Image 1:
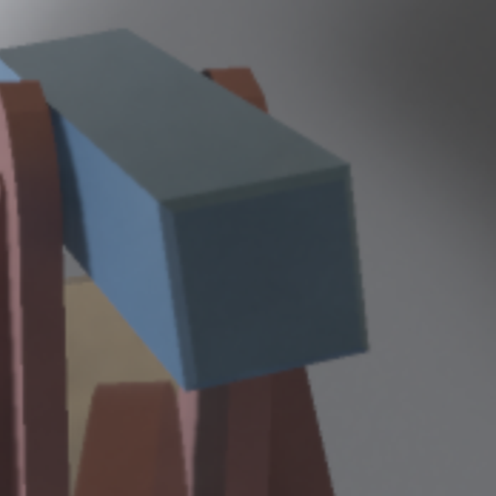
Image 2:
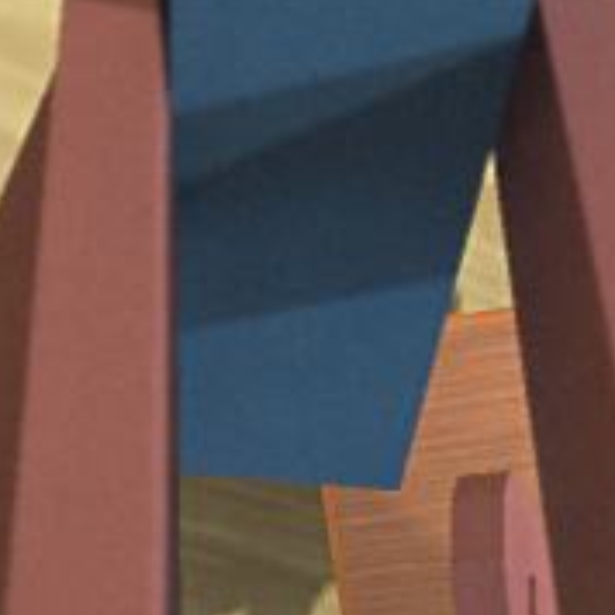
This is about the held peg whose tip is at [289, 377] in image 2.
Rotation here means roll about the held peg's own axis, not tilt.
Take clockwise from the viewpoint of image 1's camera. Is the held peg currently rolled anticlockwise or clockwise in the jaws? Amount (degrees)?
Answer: 6 degrees anticlockwise
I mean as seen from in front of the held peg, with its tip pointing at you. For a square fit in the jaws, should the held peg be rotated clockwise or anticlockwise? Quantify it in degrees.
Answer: 6 degrees clockwise
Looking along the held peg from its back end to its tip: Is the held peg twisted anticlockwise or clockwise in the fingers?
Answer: clockwise
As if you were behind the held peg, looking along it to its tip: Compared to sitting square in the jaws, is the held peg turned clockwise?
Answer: yes
